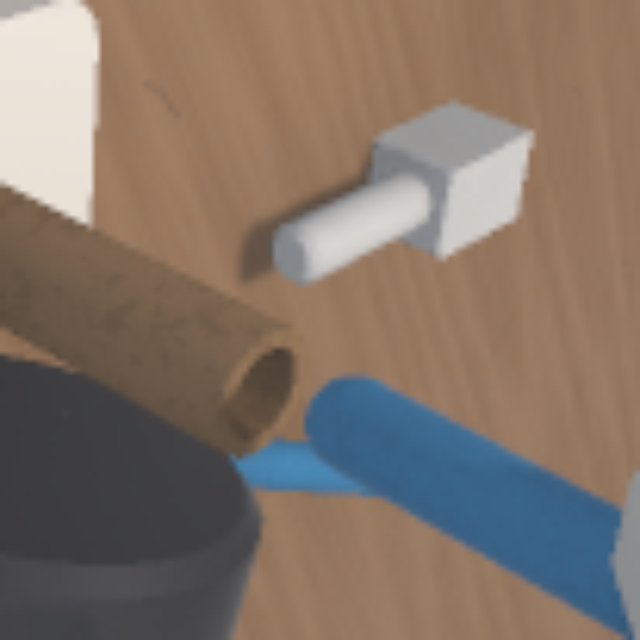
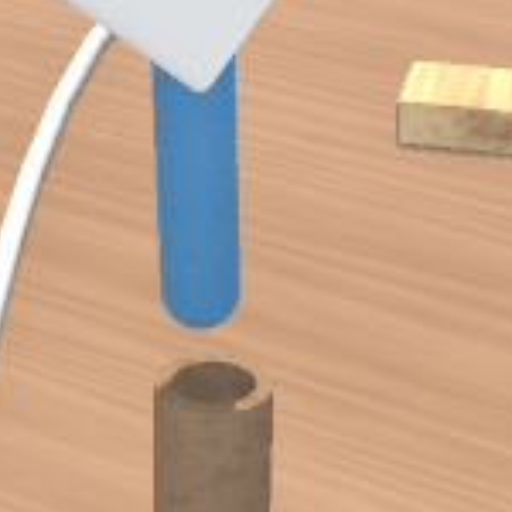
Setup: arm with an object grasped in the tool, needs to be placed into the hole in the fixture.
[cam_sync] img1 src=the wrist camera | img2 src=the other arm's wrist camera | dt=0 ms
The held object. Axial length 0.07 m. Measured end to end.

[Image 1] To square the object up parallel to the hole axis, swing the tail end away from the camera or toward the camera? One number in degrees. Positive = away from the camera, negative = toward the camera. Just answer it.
2
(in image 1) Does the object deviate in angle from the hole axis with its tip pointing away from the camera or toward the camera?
Away
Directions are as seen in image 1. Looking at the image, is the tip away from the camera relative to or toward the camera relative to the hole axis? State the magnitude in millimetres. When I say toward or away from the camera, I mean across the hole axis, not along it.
Toward, 1.3 mm
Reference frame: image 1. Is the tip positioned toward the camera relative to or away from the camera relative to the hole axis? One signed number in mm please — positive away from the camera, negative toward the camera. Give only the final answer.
-1.3
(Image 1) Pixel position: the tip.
[317, 404]
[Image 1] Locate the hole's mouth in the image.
[263, 393]
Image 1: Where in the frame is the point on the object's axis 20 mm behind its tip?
[558, 537]
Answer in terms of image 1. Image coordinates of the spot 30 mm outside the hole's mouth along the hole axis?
[634, 591]
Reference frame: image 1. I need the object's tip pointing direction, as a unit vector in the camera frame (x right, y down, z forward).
[-0.67, -0.41, 0.62]
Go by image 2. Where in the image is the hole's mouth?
[213, 382]
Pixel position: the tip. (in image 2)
[201, 324]
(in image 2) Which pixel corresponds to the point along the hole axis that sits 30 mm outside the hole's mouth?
[219, 56]
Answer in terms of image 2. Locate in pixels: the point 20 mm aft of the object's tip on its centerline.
[194, 109]
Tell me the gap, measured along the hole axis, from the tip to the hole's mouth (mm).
4.9 mm
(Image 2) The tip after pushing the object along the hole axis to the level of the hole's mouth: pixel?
[201, 374]
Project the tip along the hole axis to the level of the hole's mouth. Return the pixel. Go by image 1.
[263, 375]
